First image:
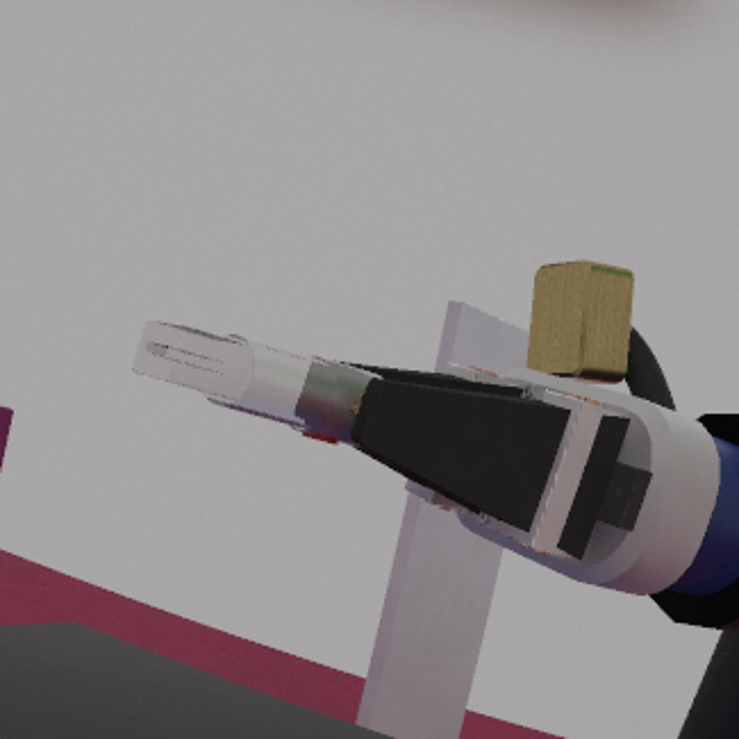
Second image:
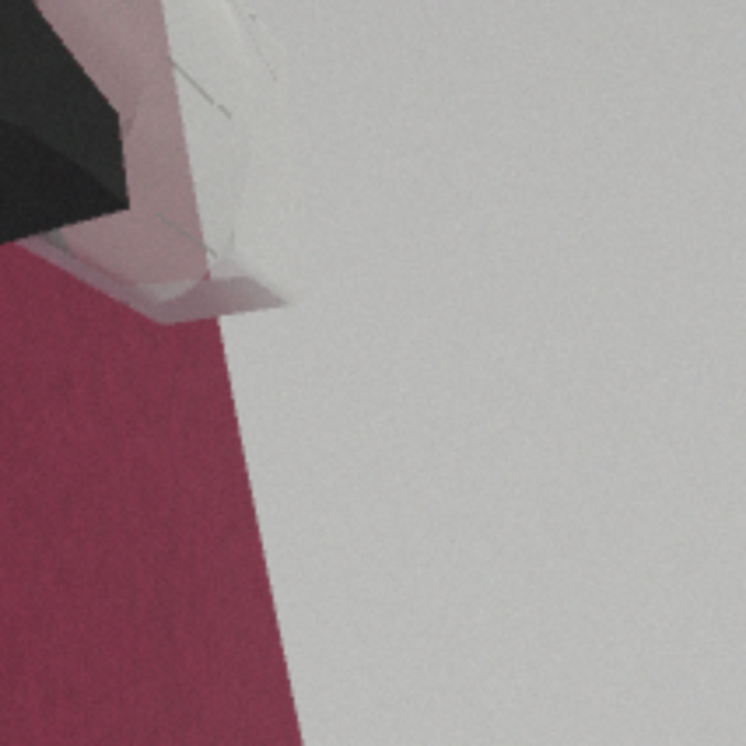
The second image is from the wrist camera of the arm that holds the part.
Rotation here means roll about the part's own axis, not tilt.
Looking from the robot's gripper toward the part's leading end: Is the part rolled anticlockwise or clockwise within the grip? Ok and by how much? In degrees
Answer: 4 degrees clockwise

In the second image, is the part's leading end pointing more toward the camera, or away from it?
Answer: away

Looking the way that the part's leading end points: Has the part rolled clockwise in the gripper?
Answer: yes

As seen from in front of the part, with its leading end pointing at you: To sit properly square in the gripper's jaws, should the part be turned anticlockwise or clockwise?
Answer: clockwise

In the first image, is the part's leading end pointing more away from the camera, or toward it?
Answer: toward
